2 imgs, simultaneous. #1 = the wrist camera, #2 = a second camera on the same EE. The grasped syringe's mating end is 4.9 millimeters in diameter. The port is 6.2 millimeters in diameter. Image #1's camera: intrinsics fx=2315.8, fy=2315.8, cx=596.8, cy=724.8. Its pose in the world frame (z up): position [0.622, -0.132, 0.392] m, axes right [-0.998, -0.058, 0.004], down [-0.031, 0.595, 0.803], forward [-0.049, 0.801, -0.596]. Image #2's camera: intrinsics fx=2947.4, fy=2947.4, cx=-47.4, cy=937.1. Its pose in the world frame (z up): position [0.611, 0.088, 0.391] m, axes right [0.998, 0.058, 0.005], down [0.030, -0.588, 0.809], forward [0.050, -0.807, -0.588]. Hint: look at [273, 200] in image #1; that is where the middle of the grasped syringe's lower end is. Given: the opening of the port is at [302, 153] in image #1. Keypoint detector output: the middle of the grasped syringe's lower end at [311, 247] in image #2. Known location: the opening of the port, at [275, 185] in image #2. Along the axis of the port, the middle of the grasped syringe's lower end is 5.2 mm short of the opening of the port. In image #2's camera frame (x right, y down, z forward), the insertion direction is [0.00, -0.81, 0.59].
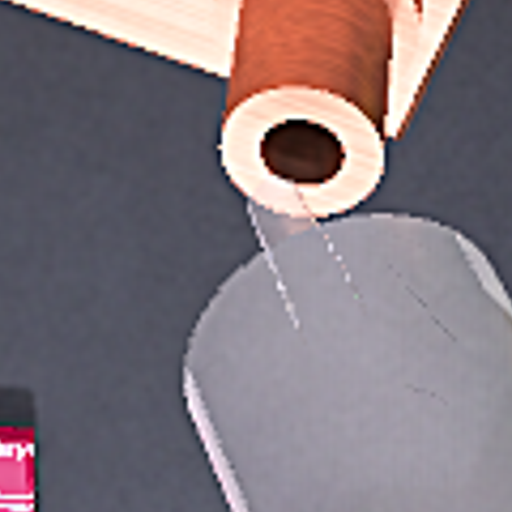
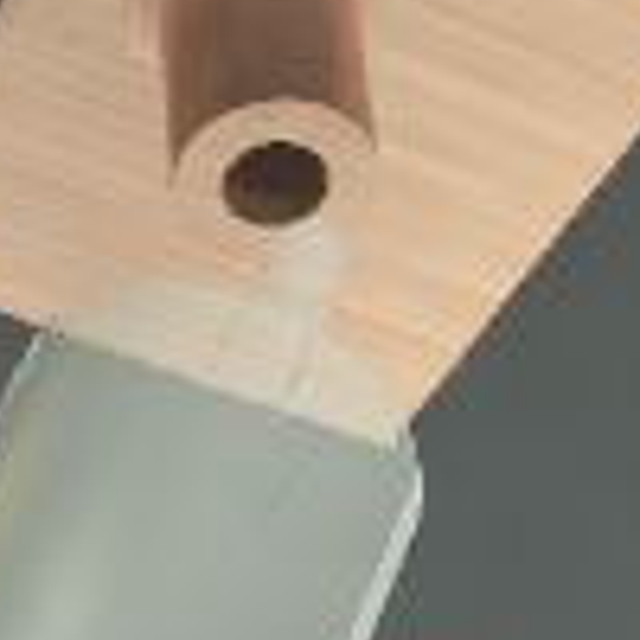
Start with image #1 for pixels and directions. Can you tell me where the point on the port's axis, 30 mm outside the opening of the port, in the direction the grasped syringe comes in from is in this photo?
[269, 456]
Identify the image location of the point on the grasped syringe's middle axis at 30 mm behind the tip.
[412, 483]
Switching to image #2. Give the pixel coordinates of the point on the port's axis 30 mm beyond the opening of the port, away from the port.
[316, 575]
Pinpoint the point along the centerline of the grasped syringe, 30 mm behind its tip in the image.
[131, 629]
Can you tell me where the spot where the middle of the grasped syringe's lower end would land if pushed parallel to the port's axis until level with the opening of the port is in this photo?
[304, 186]
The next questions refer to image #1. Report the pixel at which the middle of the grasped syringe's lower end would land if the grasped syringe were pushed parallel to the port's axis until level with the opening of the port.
[279, 152]
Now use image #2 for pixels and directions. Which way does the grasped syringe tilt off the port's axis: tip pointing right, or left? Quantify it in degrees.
right, 22°
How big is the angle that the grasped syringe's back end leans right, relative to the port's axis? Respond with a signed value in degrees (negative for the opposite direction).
-22
